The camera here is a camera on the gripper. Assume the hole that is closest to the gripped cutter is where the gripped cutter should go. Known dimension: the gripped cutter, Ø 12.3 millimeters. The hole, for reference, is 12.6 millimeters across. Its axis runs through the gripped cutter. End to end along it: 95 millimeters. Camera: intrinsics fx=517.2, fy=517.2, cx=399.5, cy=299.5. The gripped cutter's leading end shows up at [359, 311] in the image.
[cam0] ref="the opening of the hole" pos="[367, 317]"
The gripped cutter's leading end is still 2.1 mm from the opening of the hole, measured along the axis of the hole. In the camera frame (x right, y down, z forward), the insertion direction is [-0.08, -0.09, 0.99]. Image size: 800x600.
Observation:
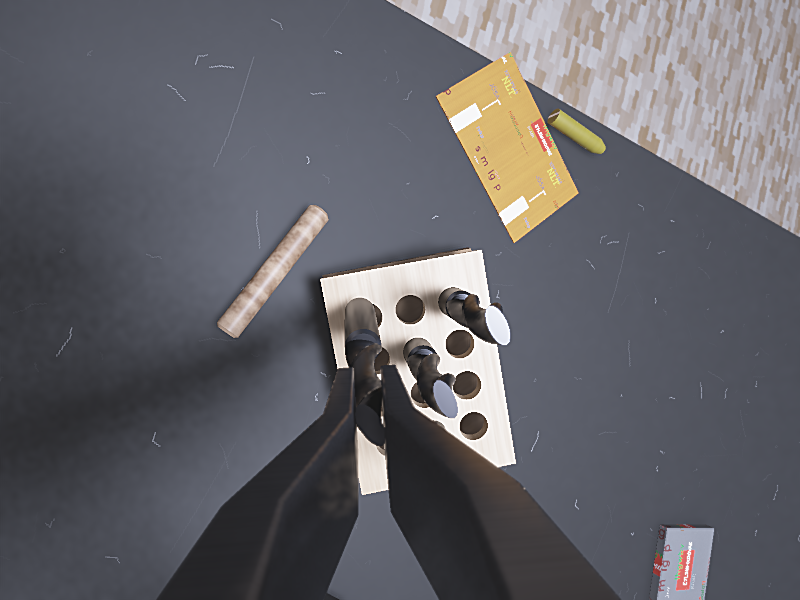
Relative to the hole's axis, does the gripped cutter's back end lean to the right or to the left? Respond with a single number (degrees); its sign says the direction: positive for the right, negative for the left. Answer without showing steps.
1
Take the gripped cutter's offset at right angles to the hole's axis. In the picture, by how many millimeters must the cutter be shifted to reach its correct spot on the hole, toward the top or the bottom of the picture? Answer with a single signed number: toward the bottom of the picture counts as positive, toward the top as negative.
+3 mm
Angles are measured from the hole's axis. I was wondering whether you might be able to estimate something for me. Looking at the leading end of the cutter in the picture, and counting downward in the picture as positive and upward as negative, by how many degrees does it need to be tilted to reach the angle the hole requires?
+10°
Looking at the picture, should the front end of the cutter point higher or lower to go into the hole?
lower
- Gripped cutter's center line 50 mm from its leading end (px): [364, 355]
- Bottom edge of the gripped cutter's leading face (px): [359, 322]
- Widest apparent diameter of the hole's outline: 30 px
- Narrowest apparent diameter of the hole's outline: 30 px
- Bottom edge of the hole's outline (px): [367, 332]
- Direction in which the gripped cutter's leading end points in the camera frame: [-0.10, -0.26, 0.96]
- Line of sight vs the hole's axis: 7 degrees
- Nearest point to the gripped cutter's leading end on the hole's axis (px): [367, 318]
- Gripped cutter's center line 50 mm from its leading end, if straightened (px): [359, 328]
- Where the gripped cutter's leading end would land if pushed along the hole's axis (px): [359, 310]
